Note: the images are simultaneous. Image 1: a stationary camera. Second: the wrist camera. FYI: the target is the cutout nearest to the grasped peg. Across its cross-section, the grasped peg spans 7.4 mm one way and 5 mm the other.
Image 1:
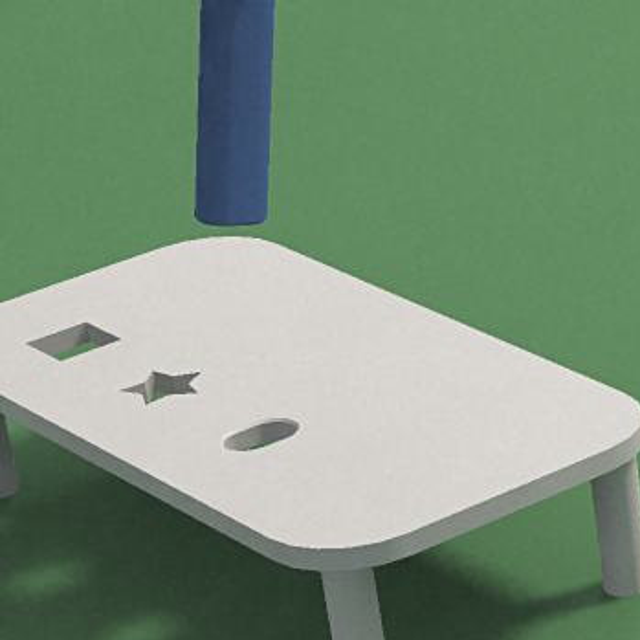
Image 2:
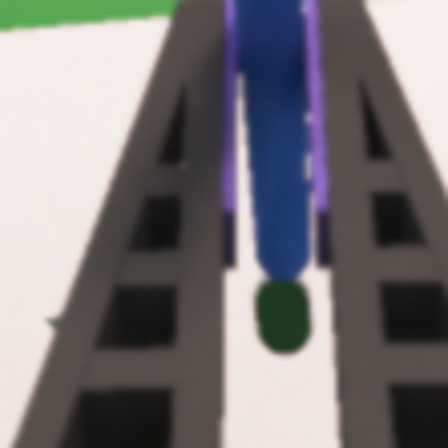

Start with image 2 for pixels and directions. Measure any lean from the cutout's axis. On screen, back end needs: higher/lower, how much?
Lower, 13°
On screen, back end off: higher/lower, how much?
Higher, 13°
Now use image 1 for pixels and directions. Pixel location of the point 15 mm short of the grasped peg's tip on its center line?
(235, 72)
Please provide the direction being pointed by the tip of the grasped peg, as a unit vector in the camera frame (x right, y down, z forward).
[-0.10, 0.94, 0.34]
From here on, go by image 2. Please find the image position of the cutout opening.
(283, 313)
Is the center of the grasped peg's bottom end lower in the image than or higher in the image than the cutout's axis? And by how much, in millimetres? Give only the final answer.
higher, 1.0 mm
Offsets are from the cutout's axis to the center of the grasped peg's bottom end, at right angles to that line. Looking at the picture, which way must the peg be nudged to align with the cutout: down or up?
Down
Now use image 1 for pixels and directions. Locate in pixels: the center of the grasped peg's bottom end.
(230, 221)
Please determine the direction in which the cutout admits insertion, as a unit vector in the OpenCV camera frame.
[0.06, 0.87, 0.49]
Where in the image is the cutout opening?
(259, 434)
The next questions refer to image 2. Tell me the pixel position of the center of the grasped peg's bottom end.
(283, 242)
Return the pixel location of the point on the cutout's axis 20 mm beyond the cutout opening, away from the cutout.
(283, 262)
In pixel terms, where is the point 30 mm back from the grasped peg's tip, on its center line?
(271, 48)
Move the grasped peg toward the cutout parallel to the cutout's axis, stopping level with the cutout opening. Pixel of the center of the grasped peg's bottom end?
(282, 302)
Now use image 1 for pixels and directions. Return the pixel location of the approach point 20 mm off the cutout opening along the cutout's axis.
(228, 254)
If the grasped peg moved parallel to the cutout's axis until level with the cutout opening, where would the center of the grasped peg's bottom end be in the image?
(267, 431)
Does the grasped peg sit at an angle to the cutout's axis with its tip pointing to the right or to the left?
left
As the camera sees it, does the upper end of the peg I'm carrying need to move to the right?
No
